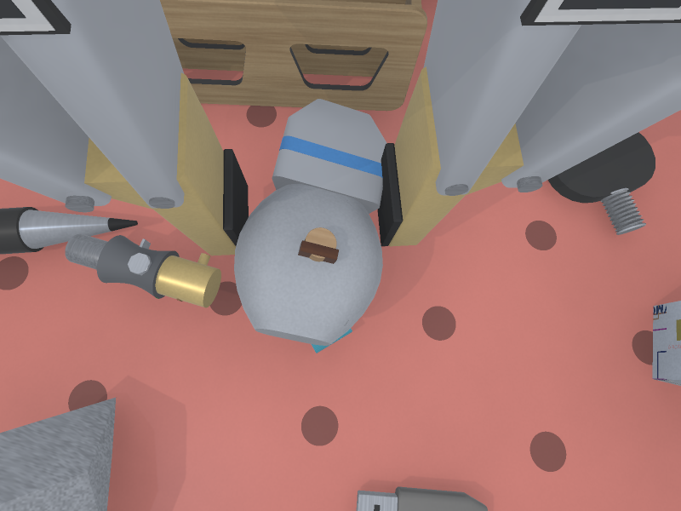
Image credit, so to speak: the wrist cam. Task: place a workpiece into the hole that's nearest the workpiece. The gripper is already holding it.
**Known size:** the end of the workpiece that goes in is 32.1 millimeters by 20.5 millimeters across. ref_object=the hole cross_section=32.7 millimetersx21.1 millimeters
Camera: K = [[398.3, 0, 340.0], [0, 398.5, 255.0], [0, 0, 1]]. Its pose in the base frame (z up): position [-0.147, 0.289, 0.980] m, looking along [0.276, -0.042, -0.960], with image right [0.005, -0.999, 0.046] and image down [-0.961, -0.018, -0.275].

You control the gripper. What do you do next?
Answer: Swing the workpiece's back end 10 deg right and 3 deg away from the camera, pivoting on its tip. Roll it 11 deg counterclockwise, as seen from its back end. Move the workpiece 1.0 mm left and 1.1 mm away from the camera. Then guide it straight in.
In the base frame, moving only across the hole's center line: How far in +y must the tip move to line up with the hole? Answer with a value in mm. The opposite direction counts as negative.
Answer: +0.9
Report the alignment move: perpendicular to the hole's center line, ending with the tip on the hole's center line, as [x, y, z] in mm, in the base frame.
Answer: [0.0, 0.9, -1.1]
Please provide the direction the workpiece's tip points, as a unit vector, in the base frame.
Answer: [0.98, -0.18, -0.04]
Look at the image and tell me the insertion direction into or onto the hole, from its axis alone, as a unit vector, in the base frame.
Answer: [1.00, -0.01, 0.00]
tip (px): (340, 117)
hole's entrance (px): (338, 69)
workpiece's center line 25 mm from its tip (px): (326, 183)
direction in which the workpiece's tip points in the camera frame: [0.18, -0.93, 0.32]
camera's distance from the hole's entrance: 15.3 cm
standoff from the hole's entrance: 20.1 mm
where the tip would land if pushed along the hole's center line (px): (341, 67)
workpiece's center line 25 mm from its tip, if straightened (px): (339, 186)
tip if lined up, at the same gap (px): (337, 119)
